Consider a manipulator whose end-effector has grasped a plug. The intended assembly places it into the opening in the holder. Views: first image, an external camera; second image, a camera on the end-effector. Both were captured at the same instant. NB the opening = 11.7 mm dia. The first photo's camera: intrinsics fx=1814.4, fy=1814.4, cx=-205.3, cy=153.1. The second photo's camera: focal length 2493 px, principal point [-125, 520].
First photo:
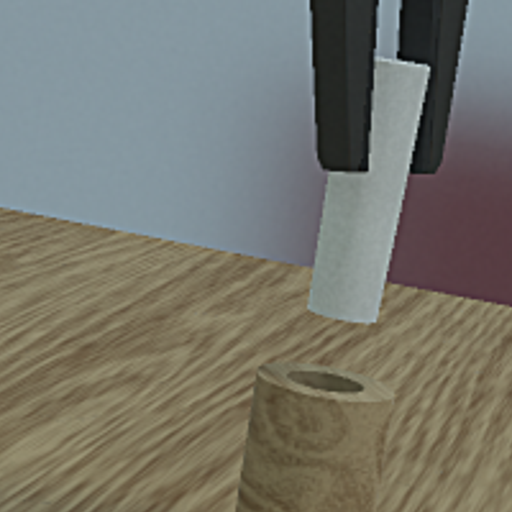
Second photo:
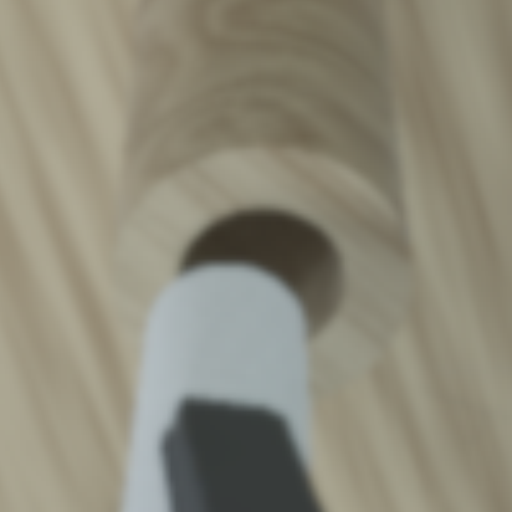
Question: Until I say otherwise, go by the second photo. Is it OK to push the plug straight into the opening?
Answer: Not yet. Tilt the plug's tail end 2° toward the viewer, pivoting on its tip. Move the plug 2 mm to the right and 3 mm away from the viewer. Then guide it straight in.
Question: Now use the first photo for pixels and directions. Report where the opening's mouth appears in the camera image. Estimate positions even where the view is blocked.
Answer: [325, 381]
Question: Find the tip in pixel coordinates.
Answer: [341, 314]
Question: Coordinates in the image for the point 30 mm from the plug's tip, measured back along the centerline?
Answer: [378, 120]
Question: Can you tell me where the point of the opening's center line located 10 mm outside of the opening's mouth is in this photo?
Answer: [335, 319]
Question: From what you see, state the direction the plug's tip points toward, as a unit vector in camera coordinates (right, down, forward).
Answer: [-0.14, 0.98, 0.14]
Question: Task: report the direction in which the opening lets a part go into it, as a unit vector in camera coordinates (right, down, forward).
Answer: [-0.11, 0.98, 0.15]
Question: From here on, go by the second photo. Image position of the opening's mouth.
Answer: [260, 282]
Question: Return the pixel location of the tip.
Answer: [225, 333]
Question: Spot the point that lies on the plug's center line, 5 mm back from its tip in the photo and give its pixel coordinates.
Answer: [224, 374]
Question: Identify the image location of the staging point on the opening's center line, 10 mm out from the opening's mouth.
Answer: [261, 354]
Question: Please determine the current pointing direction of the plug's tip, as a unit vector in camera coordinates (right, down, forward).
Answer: [0.13, -0.59, 0.80]
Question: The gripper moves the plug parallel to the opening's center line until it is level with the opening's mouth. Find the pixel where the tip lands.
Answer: [227, 249]
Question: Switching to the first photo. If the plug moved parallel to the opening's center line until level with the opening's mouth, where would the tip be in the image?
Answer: [330, 387]
